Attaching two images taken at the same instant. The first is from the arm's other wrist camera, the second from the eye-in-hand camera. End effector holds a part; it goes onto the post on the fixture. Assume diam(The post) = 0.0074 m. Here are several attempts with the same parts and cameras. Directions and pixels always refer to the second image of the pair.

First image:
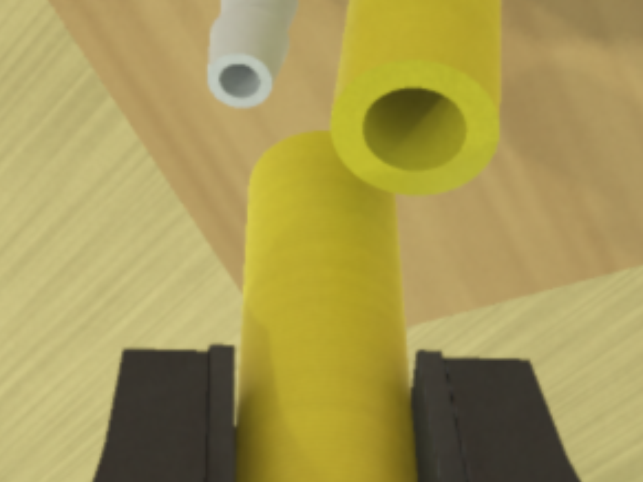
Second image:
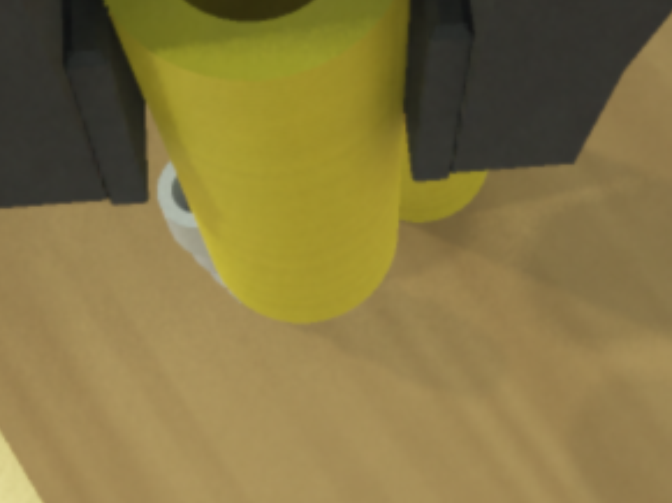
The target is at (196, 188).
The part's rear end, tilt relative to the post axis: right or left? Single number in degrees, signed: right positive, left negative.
6
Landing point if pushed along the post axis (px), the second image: (316, 251)

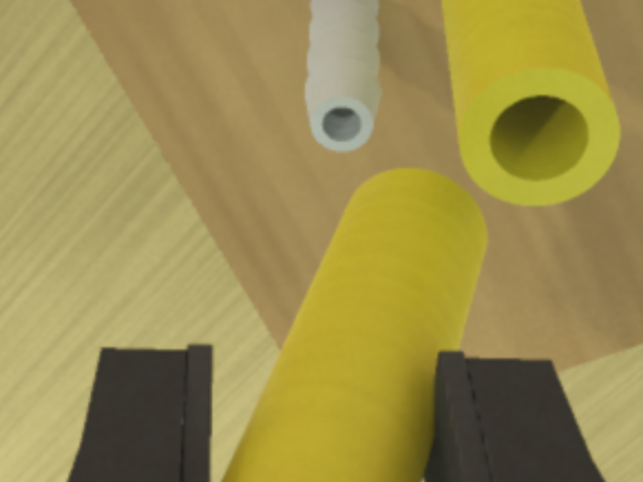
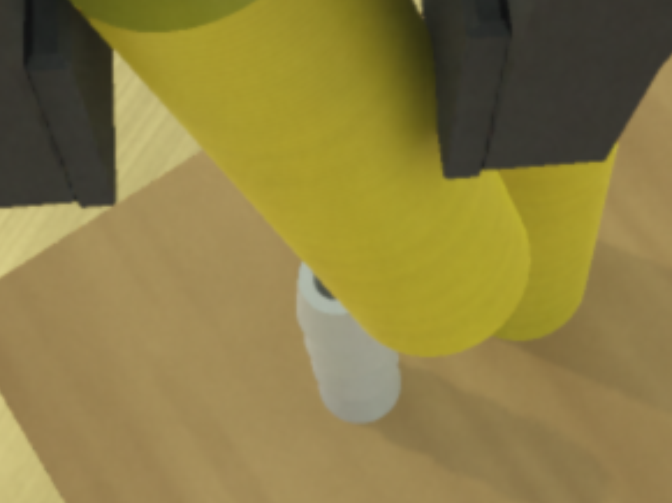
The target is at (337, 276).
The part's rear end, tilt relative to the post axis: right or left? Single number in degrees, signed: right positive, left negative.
-12
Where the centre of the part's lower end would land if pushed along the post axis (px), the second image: (437, 319)

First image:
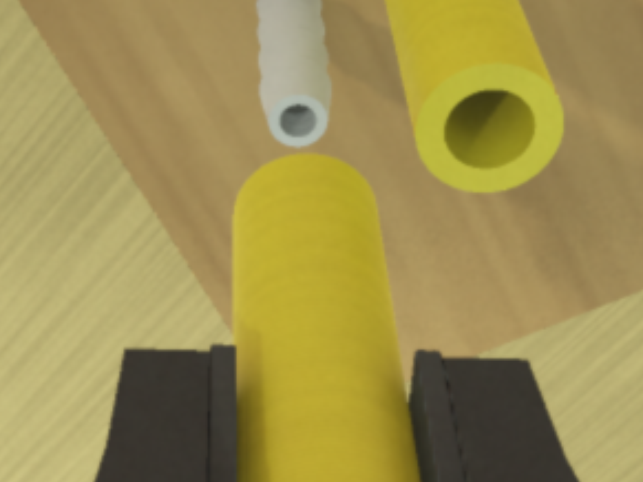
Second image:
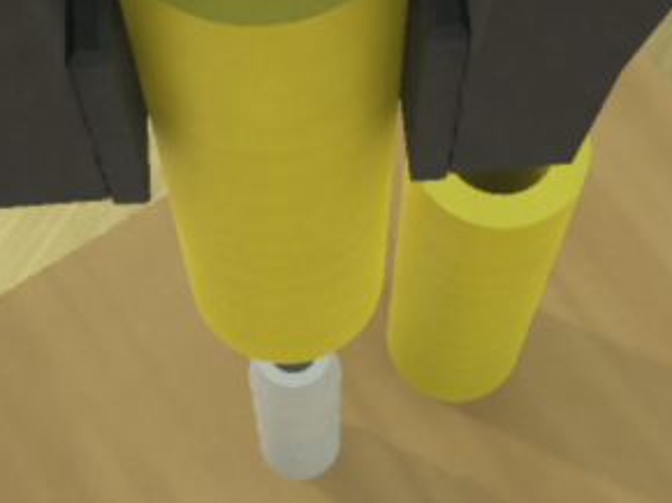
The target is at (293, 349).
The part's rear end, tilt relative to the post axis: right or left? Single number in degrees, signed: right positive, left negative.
0
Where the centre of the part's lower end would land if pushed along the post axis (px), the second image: (293, 349)

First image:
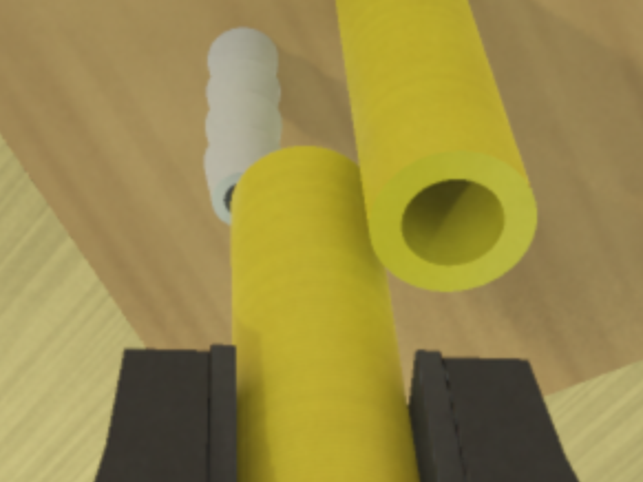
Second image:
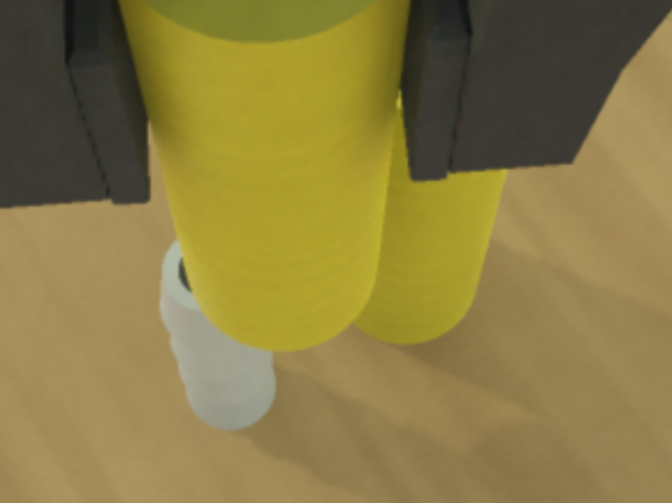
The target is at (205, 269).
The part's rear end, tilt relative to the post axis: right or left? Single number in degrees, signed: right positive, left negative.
0
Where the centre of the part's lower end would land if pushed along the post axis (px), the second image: (282, 263)

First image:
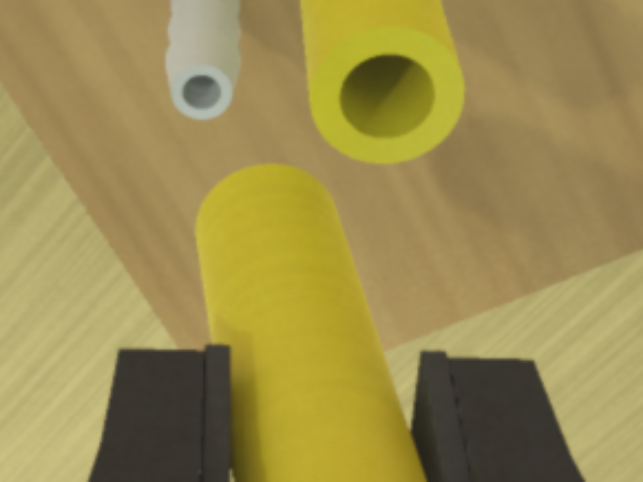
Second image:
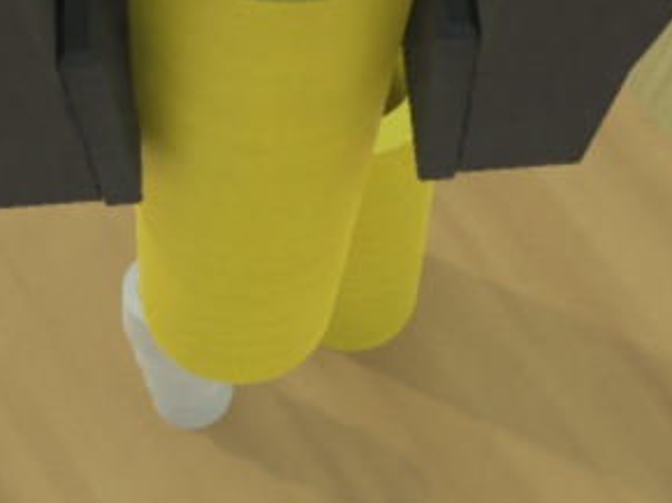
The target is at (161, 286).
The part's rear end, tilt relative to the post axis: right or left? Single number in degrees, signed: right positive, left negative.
6
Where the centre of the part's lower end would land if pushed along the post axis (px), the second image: (247, 355)

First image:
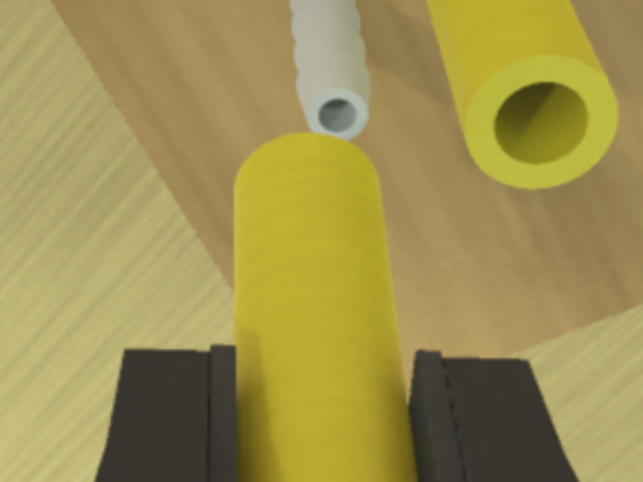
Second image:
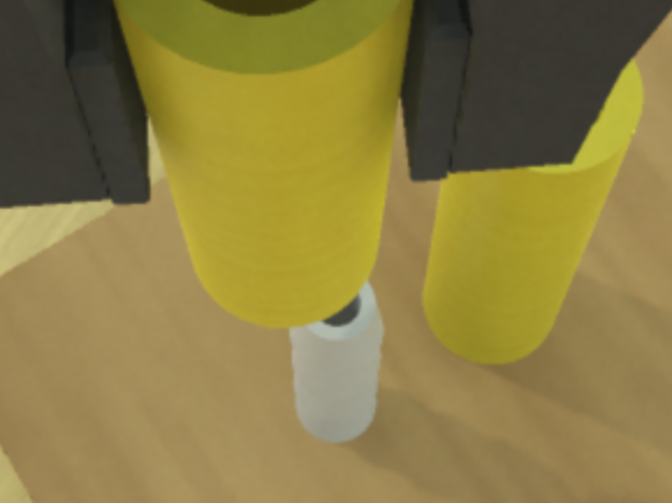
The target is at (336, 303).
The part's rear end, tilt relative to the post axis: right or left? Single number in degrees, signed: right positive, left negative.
0
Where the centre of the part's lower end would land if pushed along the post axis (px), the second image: (289, 305)
